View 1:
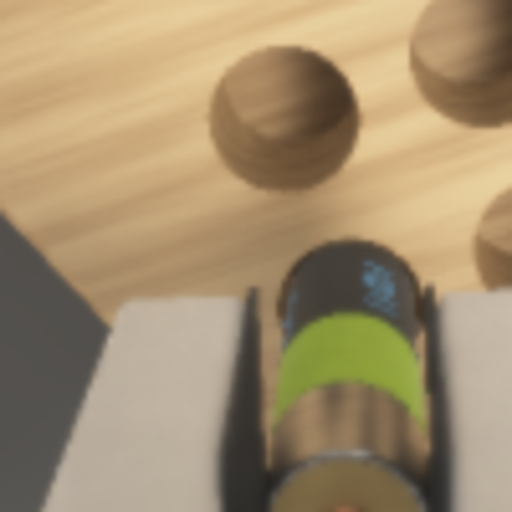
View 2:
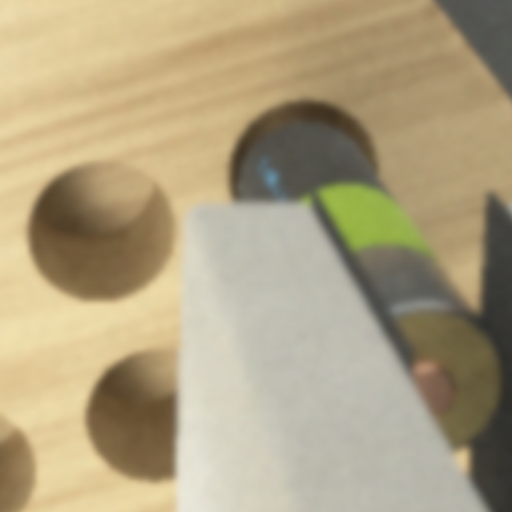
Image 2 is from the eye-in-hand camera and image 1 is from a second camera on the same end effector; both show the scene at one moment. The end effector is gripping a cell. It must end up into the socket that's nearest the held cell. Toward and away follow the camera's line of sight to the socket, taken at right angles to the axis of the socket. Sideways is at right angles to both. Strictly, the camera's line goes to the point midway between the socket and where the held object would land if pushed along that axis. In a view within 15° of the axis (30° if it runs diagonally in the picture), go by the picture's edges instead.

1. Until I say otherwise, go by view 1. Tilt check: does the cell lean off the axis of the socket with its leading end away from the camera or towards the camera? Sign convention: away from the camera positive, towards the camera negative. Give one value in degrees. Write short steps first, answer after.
If it were straight, the cell would be seen about 19° from end-on
It's seen about 19° from end-on
Its rear end leans 19 - 19 = 0°
=> 0
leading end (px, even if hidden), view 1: [351, 300]
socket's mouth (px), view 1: [351, 309]
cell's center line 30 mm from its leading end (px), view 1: [348, 442]
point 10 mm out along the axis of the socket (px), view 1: [350, 350]
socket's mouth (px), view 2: [302, 172]
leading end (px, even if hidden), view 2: [302, 182]
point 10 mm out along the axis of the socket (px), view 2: [324, 208]
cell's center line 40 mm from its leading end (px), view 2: [408, 362]
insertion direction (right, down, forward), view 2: [-0.01, -0.29, 0.96]
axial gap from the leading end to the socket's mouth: 0.2 mm
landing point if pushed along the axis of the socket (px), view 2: [301, 182]
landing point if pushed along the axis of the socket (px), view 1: [351, 300]
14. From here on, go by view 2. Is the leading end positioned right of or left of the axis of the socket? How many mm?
left, 0.4 mm
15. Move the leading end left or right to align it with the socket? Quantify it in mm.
right, 0.4 mm
